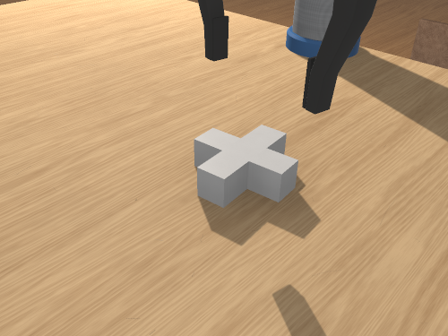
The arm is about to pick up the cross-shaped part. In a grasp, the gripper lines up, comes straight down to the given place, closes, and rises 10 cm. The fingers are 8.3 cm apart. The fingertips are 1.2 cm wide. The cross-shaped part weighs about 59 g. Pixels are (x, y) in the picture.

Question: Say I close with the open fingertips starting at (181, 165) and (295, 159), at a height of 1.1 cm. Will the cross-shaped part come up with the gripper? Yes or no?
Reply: Yes
